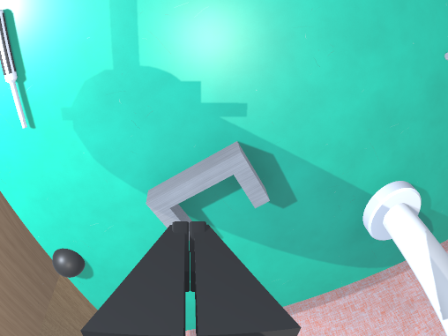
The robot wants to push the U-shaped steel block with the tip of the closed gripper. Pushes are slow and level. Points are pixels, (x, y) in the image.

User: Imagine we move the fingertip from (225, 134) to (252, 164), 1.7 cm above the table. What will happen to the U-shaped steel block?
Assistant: It slides, and turns clockwise by about 20° (seen from above).
